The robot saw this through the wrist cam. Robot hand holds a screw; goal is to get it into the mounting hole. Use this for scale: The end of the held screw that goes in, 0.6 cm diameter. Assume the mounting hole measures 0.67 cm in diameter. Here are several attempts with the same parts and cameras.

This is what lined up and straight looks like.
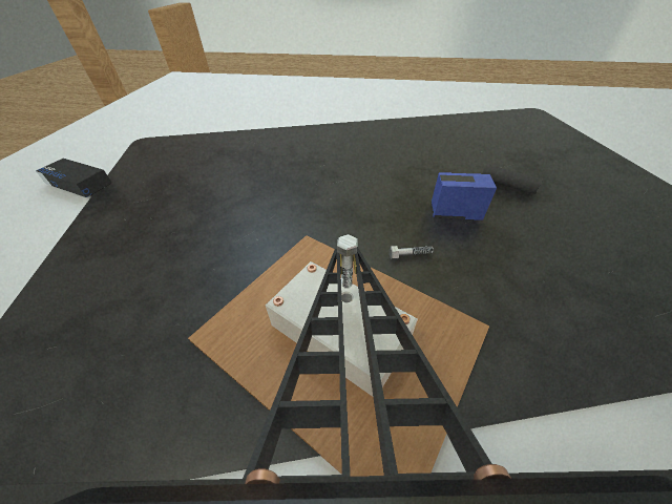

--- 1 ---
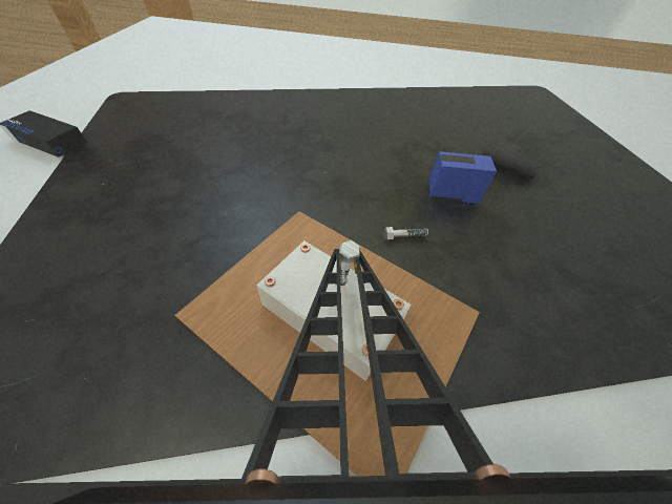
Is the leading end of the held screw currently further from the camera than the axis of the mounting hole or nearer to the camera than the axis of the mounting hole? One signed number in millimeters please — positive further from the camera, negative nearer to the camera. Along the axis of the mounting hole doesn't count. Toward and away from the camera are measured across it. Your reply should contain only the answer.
-0.1

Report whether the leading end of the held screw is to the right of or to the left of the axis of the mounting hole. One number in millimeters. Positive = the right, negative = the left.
0.0

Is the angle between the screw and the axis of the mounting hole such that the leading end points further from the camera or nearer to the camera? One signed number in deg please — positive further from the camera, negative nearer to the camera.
7

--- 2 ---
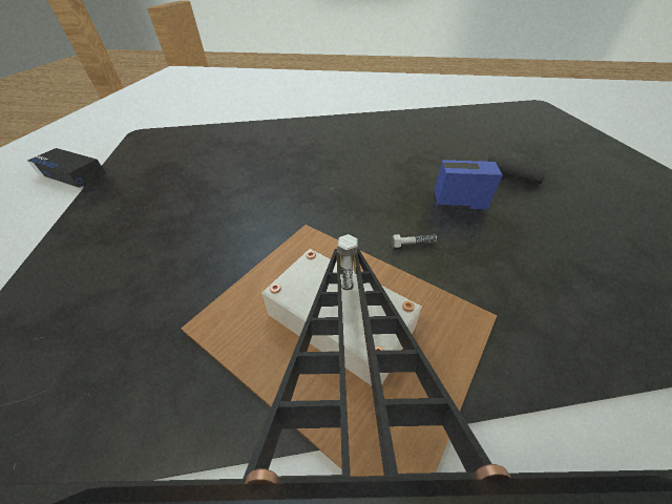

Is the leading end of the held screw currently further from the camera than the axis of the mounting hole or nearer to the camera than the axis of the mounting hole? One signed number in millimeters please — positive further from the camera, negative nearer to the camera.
-0.1

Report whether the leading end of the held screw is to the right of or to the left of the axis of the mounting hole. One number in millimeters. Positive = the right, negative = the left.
-0.2

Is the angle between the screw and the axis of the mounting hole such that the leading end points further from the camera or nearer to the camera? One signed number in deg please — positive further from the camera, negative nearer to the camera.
0

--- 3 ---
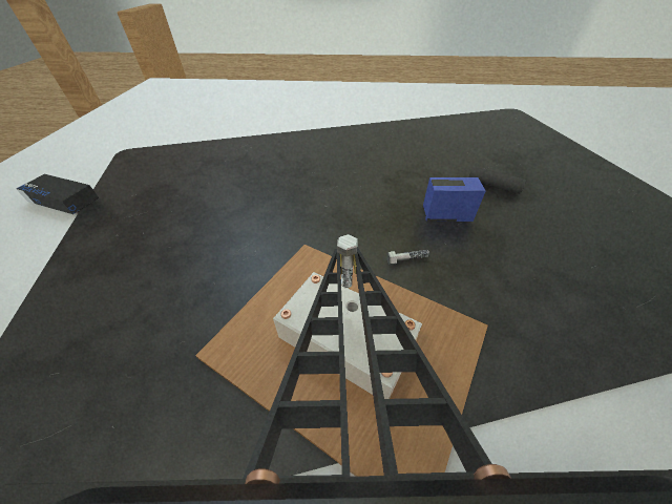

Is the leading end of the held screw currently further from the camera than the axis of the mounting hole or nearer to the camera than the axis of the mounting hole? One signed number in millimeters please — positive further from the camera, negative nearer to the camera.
0.9

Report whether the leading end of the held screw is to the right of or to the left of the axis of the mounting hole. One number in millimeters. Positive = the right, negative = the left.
-3.6

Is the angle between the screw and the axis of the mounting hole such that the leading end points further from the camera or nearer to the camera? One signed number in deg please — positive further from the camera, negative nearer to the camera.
0

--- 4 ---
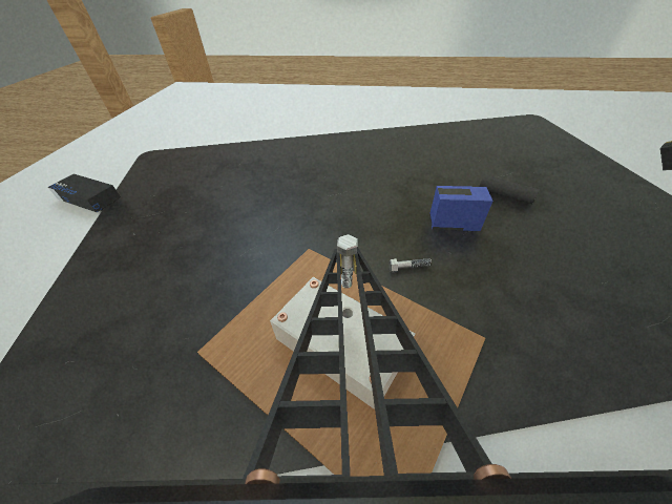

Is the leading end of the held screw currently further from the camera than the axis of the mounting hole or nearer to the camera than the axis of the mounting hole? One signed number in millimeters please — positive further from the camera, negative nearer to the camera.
1.7

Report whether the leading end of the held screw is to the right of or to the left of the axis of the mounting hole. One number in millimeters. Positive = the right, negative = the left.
-0.2

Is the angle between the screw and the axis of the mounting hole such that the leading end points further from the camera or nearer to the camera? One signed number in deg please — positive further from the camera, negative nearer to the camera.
0

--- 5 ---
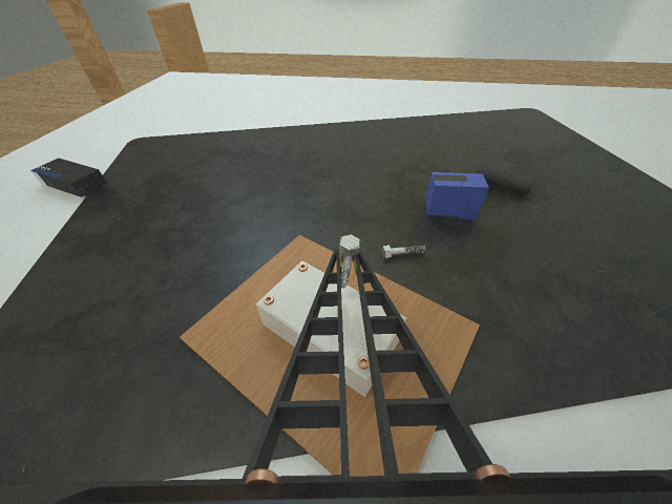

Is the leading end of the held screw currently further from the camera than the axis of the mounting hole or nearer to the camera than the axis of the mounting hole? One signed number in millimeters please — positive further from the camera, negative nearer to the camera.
-1.0

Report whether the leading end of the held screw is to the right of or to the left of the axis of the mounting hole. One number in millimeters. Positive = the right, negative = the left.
2.9

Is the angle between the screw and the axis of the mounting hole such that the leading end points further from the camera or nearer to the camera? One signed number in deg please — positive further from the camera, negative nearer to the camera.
0

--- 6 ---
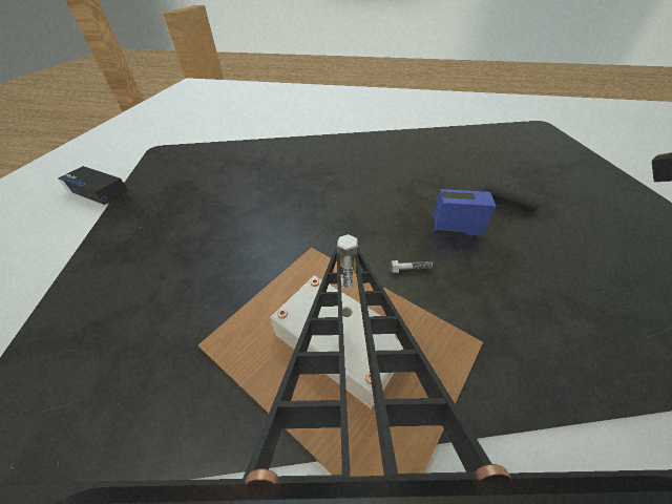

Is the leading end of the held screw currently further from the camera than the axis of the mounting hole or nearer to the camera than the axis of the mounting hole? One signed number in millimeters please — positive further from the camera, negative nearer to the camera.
0.2

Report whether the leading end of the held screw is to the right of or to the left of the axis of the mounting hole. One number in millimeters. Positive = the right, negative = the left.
-0.2

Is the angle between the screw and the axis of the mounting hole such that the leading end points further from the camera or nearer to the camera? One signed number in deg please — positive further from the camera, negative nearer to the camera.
0
